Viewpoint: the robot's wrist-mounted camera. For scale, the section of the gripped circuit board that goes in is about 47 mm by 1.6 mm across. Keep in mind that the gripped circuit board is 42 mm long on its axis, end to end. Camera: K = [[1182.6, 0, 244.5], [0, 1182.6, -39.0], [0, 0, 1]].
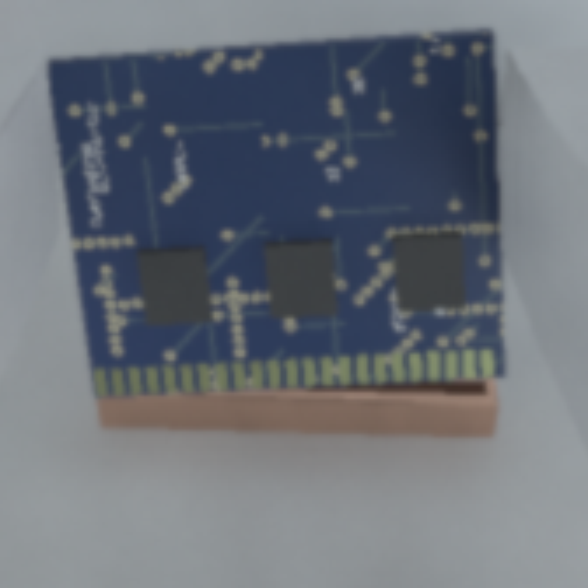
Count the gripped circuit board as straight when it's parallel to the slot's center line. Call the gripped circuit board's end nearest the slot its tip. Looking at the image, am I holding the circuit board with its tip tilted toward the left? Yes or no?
No

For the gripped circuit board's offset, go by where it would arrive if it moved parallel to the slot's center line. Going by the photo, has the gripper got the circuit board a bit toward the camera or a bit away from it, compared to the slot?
A bit toward the camera, 7.4 mm.

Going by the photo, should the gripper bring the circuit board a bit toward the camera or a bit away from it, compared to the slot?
A bit away from the camera, 7.4 mm.

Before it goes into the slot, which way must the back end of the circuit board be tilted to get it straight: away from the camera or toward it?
The back end must be tilted 18° toward the camera.

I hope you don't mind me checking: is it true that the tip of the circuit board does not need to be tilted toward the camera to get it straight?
Yes

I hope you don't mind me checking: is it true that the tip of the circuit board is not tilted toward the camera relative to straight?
No
